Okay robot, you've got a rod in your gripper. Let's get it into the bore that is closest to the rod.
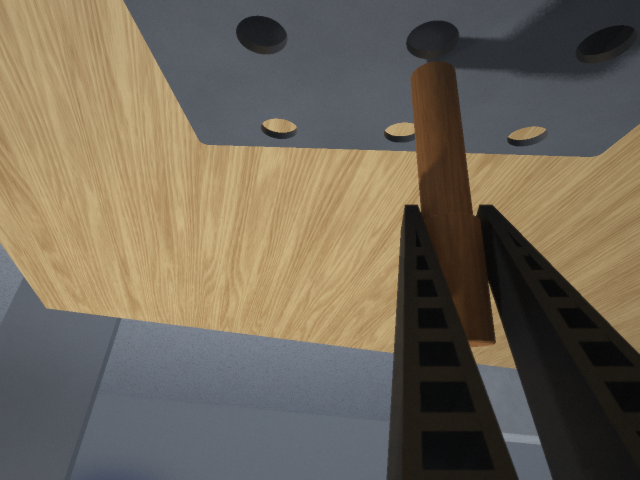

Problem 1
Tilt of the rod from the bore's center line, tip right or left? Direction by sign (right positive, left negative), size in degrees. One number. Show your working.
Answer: Tip at (432, 76)
50 mm back along its center line: (445, 205)
If it were straight, that would be at (439, 206)
The difference has a component of 6.8 px right
At about 3.23 px/mm, that's 6.8 / 3.23 = 2.1 mm
Its tail end leans asin(2.1 / 50) = 2° that way, so its tip points left
Answer: -2

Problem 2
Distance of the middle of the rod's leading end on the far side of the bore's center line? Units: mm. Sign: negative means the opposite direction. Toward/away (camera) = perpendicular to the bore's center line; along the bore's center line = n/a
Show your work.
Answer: Tip at (432, 76), bore at (432, 40)
Gap along the axis ≈ 10.8 mm
Pushed straight in, it lands at (431, 52)
Its miss has a component of 11.1 px farther from the camera
Scale that way ≈ 1.98 px/mm
Offset = 11.1 / 1.98 = 5.6 mm
Answer: 5.6
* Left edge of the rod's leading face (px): (410, 80)
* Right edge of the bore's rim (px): (459, 36)
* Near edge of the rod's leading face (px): (432, 61)
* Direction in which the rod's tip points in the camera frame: [0.00, -0.95, 0.32]
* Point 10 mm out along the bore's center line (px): (433, 64)
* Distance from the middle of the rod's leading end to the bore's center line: 5.6 mm
